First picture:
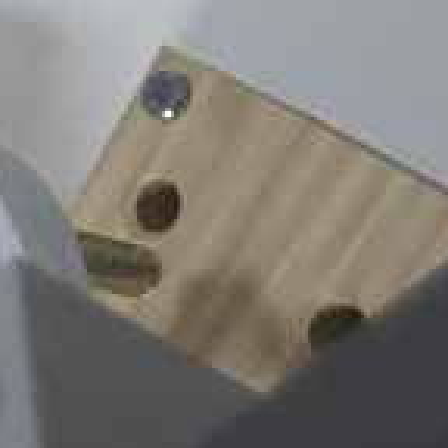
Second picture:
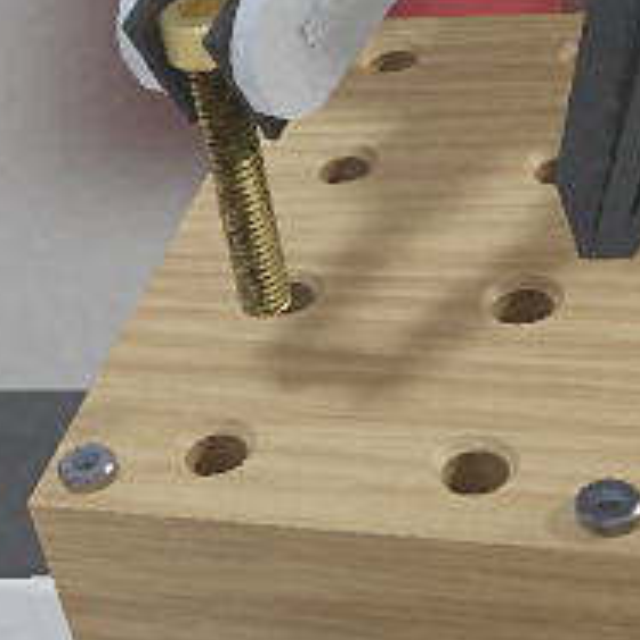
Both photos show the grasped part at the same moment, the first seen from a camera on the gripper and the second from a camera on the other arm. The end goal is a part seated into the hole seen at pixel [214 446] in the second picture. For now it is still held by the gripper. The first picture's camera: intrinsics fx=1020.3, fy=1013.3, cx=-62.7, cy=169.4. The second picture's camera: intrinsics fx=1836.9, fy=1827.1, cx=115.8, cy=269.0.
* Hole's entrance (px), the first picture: [151, 204]
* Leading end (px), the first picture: [142, 272]
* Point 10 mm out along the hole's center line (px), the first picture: [103, 189]
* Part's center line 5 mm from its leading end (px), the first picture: [115, 266]
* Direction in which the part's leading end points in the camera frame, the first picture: [0.73, 0.20, 0.65]
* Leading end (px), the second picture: [266, 303]
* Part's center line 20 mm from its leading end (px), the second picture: [234, 152]
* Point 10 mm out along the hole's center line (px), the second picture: [196, 377]
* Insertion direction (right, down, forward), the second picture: [0.22, 0.81, 0.55]
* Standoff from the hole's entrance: 11 mm
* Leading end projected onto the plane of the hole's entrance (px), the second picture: [283, 381]
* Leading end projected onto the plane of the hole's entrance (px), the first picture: [198, 284]

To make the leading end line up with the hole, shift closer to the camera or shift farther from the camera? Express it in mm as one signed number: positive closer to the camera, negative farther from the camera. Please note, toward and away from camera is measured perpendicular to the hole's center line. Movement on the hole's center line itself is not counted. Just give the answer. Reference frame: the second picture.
9

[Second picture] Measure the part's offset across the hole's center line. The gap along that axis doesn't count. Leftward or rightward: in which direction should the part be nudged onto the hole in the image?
Leftward
